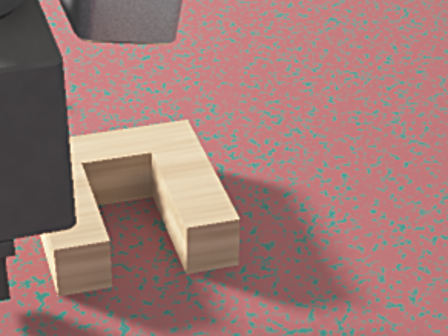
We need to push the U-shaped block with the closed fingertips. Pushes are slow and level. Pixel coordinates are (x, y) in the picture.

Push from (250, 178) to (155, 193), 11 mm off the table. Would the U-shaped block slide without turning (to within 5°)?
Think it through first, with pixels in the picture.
In the picture, it goes mostly left.
The center of mass is at (124, 196).
The push's line passes through the center of mass.
Pushing left, through the center of mass, slides it with almost no turn.
Answer: Yes.
